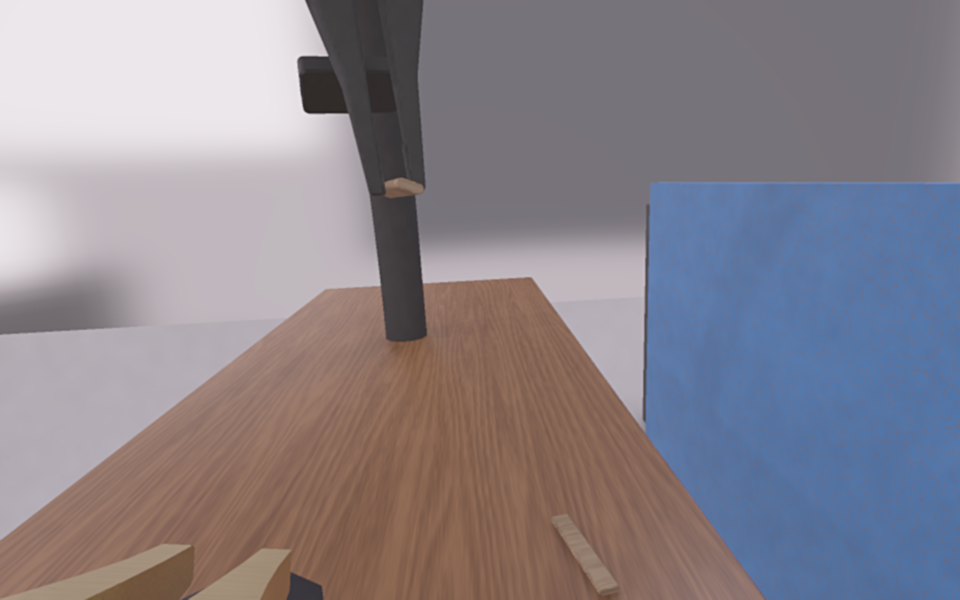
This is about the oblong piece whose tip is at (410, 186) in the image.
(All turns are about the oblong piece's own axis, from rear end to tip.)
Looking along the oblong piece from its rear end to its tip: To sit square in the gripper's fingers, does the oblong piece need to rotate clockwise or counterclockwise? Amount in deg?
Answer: Clockwise, 21°

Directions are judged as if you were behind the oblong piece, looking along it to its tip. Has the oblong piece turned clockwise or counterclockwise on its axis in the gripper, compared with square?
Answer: Counterclockwise
